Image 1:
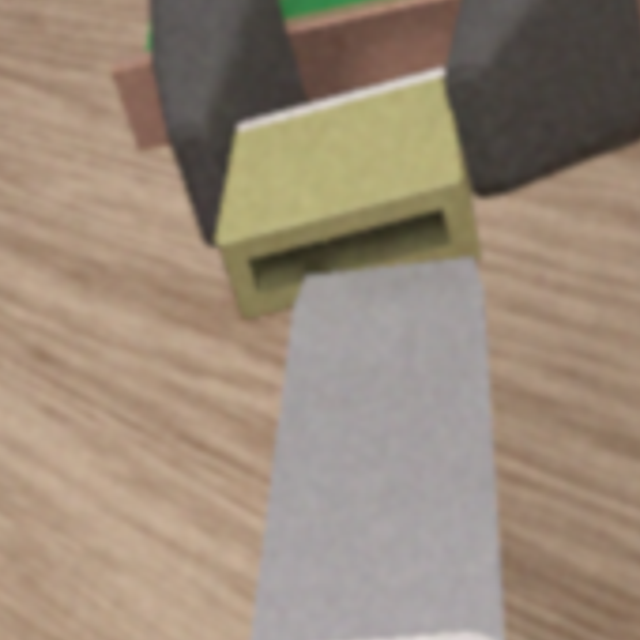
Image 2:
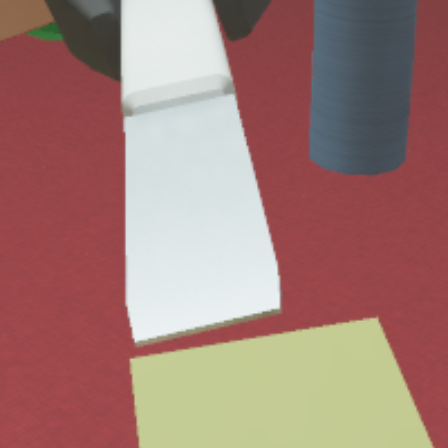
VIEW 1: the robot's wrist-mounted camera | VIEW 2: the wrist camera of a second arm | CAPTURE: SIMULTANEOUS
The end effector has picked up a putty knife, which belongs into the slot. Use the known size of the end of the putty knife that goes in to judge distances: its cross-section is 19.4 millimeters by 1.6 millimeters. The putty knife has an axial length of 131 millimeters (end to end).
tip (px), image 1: [389, 270]
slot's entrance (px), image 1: [349, 252]
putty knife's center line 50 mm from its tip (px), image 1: [379, 552]
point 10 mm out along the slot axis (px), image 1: [348, 287]
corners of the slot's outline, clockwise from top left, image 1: [246, 259], [442, 207], [452, 245], [258, 295]
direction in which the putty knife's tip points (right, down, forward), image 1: [0.06, -0.57, 0.82]
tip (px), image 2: [208, 327]
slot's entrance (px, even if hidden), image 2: [257, 369]
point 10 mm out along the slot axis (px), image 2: [243, 313]
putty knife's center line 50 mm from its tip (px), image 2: [185, 146]
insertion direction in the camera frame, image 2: [0.22, 0.49, -0.85]
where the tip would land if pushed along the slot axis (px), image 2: [218, 375]
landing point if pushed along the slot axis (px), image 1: [388, 241]
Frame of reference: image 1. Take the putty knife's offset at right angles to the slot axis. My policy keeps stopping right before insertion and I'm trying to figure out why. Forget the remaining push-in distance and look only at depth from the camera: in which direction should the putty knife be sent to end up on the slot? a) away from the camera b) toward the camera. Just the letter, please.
a
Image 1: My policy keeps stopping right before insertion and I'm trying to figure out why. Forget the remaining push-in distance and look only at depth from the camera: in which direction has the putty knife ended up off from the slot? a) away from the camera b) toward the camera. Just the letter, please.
b
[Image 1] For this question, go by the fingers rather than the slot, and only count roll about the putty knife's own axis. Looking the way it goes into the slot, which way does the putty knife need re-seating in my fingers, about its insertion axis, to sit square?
Clockwise
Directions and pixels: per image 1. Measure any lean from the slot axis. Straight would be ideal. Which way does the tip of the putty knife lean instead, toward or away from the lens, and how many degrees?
Toward the lens, 5°
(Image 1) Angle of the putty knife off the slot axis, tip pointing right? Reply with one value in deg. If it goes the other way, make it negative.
2
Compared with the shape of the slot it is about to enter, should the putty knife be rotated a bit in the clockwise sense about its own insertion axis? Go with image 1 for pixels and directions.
No
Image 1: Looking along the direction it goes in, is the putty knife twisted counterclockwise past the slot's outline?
No.
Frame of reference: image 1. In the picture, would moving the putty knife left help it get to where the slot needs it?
Yes
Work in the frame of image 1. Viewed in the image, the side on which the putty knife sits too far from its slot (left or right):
Right
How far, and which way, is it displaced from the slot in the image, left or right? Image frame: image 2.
4.4 mm left
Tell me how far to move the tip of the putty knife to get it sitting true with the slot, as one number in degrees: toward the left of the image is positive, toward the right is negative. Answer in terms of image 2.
-3°
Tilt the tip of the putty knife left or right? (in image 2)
Right
